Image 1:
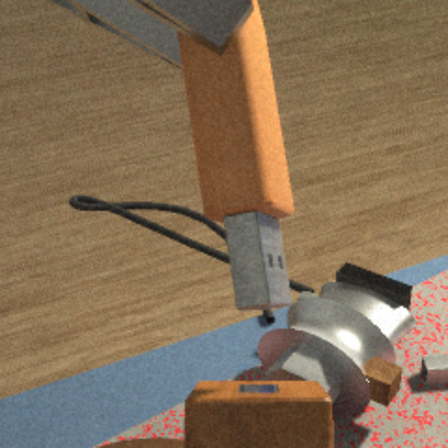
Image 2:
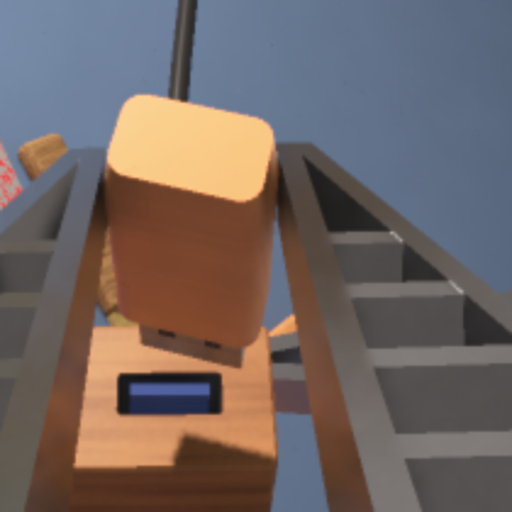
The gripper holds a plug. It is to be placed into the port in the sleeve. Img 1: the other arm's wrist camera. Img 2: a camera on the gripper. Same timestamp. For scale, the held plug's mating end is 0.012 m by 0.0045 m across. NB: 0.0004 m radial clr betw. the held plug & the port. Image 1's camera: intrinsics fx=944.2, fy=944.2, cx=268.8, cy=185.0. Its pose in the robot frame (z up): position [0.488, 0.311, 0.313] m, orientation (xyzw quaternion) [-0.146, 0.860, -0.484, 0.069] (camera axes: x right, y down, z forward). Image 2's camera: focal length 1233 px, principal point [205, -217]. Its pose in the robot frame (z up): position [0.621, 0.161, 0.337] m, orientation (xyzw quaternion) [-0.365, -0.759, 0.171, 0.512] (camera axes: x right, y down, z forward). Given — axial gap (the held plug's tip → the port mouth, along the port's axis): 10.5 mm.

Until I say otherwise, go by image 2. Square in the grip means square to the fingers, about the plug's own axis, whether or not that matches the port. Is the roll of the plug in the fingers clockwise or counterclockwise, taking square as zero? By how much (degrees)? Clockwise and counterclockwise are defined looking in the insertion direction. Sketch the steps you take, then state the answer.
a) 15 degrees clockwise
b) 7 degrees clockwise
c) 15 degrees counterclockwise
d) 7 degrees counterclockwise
Across its tip, its midline runs from [144, 326] to [245, 350]
Square in the fingers, that would run from [142, 339] to [246, 336]
So it's rolled about 15° clockwise
=> a
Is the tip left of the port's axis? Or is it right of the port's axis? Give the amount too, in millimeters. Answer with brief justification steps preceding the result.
Tip at [194, 338], port at [169, 393]
Gap along the axis ≈ 10.5 mm
Pushed straight in, it lands at [191, 385]
Its miss has a component of 21.6 px right
Scale that way ≈ 8.3 px/mm
Offset = 21.6 / 8.3 = 2.6 mm
=> right, 2.6 mm
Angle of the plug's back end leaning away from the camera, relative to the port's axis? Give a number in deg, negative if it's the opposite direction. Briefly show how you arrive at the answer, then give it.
If it were straight, the plug would be seen about 30° from end-on
It's seen about 21° from end-on
Its back end leans 30 - 21 = 9° closer to the camera, so its tip points farther from the camera
=> -9
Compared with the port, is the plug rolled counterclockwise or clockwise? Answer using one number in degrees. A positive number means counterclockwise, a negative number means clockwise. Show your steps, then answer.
Across its tip, its midline runs from [144, 326] to [245, 350]
Matched to the port, that would run from [142, 339] to [246, 336]
So it's rolled about 15° clockwise
=> -15
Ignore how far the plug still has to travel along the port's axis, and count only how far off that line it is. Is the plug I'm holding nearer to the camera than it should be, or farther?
It's farther than it should be.
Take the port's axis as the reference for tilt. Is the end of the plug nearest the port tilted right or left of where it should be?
right
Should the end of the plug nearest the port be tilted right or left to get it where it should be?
left
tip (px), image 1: [265, 307]
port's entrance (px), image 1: [258, 388]
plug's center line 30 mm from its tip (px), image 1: [231, 85]
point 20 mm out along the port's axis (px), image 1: [258, 235]
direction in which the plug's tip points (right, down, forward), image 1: [0.16, 0.97, -0.16]
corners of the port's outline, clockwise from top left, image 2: [117, 372], [221, 371], [223, 414], [116, 415]
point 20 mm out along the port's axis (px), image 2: [173, 299]
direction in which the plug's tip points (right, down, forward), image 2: [0.00, 0.71, 0.71]
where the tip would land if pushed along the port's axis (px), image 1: [265, 390]
